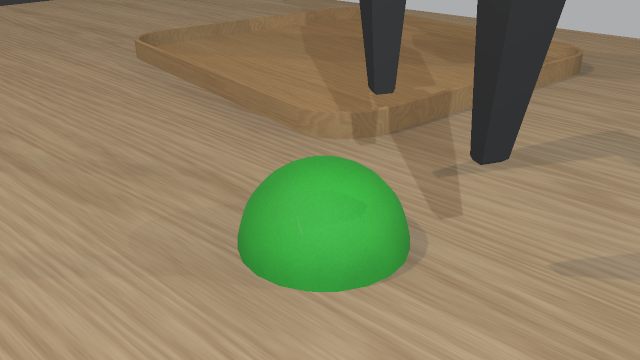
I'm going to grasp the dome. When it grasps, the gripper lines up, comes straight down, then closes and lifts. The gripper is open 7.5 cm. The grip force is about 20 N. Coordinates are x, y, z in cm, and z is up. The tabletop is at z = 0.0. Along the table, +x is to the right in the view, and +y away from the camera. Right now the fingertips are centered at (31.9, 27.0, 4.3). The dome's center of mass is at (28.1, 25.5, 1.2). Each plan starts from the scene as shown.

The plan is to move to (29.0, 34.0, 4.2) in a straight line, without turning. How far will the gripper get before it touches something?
All the way

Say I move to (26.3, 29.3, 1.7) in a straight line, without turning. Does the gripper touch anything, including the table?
Yes

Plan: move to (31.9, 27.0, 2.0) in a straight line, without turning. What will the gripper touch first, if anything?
Nothing

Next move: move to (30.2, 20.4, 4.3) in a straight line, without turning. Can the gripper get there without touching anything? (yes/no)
yes
